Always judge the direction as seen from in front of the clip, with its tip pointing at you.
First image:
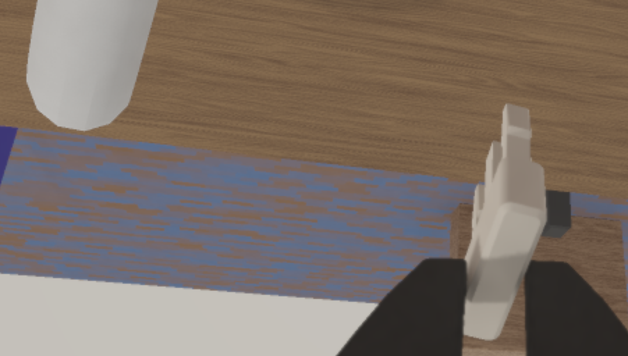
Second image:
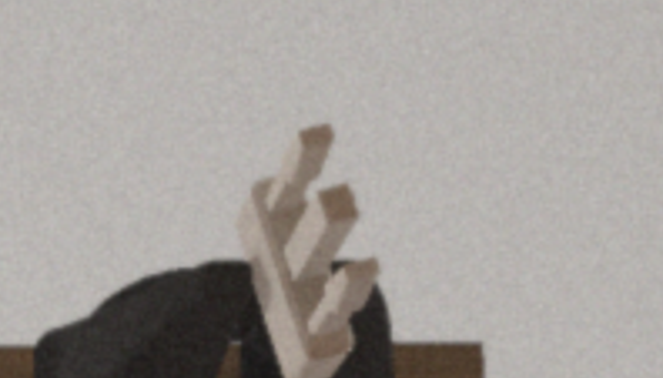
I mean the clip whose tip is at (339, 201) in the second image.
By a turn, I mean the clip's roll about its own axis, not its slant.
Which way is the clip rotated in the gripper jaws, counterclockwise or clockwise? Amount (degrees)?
counterclockwise, 16°
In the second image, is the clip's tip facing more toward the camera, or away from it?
toward
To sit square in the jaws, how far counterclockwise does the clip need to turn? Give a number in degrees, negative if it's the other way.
-16
